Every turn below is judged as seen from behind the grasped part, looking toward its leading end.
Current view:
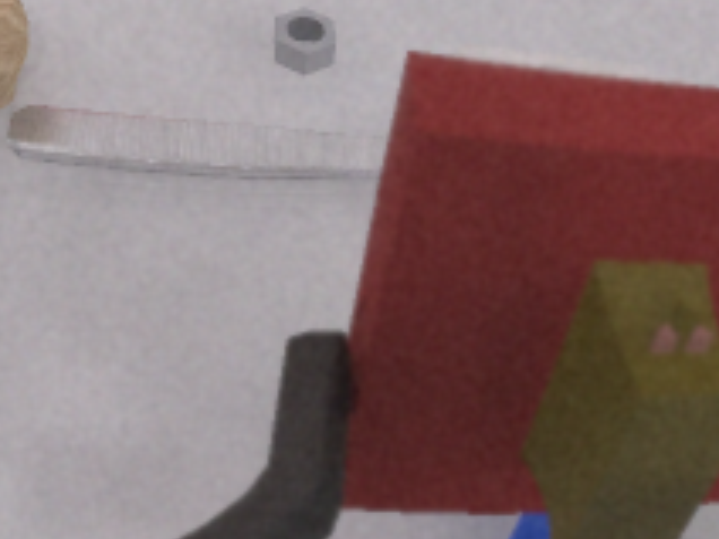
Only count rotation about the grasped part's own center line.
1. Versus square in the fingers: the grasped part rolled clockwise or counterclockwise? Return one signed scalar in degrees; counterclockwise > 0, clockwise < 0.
-17
